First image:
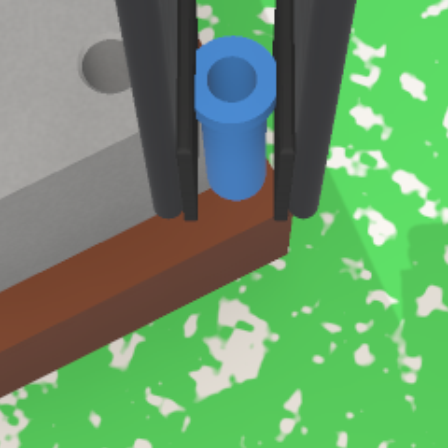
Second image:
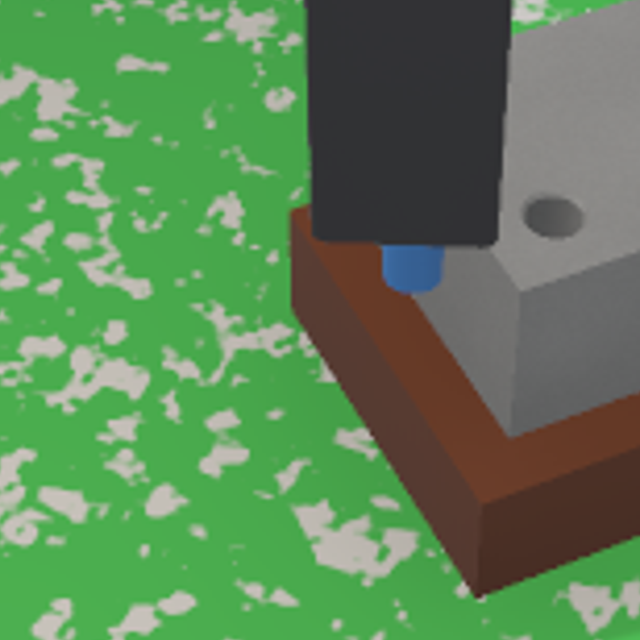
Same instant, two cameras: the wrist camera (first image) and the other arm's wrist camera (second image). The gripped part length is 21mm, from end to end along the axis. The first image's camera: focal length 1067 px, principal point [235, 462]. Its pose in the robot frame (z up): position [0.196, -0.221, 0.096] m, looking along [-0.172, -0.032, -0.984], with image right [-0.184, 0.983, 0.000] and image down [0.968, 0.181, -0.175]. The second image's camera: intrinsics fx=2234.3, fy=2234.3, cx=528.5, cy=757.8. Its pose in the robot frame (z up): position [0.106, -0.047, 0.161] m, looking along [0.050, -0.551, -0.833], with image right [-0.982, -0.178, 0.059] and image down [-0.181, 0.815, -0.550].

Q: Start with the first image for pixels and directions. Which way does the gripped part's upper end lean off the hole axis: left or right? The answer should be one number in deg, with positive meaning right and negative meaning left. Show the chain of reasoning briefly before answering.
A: Tip at [236, 172]
20 mm back along its center line: [231, 82]
If it were straight, that would be at [236, 82]
The difference has a component of 4.5 px left
At about 10.13 px/mm, that's 4.5 / 10.13 = 0.4 mm
Its upper end leans asin(0.4 / 20) = 1° that way, so its tip points right
Answer: -1
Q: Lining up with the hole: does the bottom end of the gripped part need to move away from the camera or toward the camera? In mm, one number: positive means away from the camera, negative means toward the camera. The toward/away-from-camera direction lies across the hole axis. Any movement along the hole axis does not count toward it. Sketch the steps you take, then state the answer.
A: The first image: tip at [236, 172], hole at [110, 63]
The second image: tip at [412, 272], hole at [554, 214]
Let g be the gap along the axis, d the offset away from the first image's camera, and s the offset to the right in the first image
s ≈ 13.5 mm
In the first image it looks -14.4 mm out along the axis: 0.52 g + 0.85 d - 0.08 s = -14.4
In the second image it looks -7.9 mm out along the axis: 0.73 g + 0.13 d - 0.67 s = -7.9
Solving: g = 4.9 mm, d = -18.7 mm
Answer: 18.7
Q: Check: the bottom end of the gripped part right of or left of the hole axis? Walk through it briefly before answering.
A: Tip at [236, 172], hole at [110, 63]
Gap along the axis ≈ 4.8 mm
Pushed straight in, it lands at [236, 190]
Its miss has a component of 110.0 px right
Scale that way ≈ 8.14 px/mm
Offset = 110.0 / 8.14 = 13.5 mm
Answer: right
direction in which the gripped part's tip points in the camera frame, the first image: [0.02, 0.18, 0.98]
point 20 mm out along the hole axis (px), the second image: [567, 80]
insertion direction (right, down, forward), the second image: [-0.06, 0.55, 0.83]
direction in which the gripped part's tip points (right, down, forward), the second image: [-0.06, 0.57, 0.82]
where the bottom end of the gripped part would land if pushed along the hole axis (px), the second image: [412, 303]
